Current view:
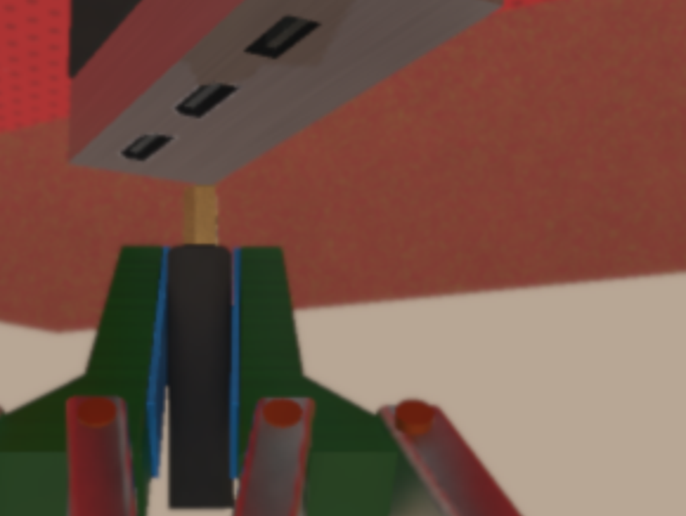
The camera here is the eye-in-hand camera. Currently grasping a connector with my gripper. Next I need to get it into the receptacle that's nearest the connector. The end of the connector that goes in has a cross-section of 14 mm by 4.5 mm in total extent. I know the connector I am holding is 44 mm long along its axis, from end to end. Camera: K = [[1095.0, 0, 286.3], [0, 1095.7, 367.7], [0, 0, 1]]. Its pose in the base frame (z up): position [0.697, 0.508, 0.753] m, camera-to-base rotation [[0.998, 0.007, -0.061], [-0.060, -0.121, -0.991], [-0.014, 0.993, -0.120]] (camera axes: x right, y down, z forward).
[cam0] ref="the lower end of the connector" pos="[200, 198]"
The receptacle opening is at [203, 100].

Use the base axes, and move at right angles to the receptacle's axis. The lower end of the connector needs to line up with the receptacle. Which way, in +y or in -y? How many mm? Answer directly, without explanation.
+y, 0.1 mm
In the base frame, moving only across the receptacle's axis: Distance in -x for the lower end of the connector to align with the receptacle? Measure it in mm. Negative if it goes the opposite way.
-0.1
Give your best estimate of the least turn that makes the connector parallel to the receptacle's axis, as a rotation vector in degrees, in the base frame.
[1, -2, 0]
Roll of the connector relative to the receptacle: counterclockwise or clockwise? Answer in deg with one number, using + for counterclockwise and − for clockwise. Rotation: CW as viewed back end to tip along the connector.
25
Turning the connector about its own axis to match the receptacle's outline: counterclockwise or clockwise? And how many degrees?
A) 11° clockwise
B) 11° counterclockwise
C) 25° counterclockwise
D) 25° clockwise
D
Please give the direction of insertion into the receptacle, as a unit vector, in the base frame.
[0.00, 0.00, -1.00]
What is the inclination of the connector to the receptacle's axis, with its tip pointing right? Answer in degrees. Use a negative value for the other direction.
-2
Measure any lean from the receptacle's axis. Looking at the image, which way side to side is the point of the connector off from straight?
Left
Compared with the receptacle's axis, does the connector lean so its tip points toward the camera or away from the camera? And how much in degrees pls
away, 1°
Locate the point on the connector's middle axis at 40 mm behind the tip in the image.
[202, 477]
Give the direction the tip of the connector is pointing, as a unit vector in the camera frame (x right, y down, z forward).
[-0.02, -0.99, 0.14]
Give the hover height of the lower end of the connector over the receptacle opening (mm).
14.7 mm
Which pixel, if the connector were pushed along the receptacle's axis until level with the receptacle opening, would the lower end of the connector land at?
[202, 100]
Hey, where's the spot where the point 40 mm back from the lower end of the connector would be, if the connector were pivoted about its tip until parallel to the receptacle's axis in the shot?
[193, 477]
